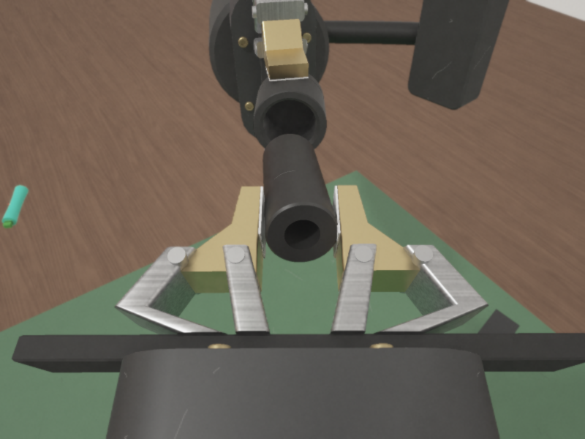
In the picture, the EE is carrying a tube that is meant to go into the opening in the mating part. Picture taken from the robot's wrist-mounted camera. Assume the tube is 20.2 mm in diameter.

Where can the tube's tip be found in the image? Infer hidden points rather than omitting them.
(289, 159)

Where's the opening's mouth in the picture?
(289, 126)

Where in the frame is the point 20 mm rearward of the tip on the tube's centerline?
(293, 184)

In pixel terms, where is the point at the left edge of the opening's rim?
(263, 126)

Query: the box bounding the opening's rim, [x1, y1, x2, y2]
[263, 101, 316, 149]

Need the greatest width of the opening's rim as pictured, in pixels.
53

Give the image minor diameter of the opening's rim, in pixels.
48

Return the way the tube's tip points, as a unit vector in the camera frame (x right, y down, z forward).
[-0.08, -0.54, 0.84]

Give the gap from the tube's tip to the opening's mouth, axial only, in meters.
0.0231

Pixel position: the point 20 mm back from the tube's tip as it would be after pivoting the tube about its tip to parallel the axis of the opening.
(288, 191)

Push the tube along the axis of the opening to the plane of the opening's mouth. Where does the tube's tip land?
(290, 129)

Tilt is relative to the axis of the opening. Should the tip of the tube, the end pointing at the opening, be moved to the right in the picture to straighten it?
Yes

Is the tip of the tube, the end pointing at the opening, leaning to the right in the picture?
No

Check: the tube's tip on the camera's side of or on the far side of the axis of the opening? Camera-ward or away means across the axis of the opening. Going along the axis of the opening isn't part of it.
far side

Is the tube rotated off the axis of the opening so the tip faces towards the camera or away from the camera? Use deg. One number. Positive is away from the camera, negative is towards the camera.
9
